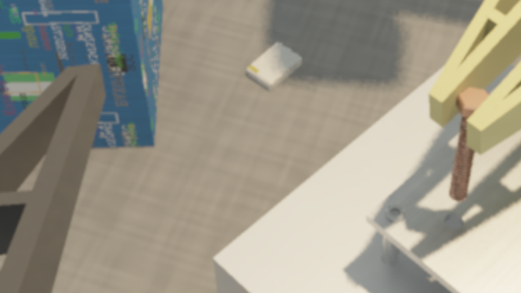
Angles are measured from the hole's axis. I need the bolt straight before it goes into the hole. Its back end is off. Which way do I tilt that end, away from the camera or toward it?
Toward the camera.
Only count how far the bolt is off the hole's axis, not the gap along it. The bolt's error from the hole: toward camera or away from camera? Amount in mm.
Away from camera, 3 mm.
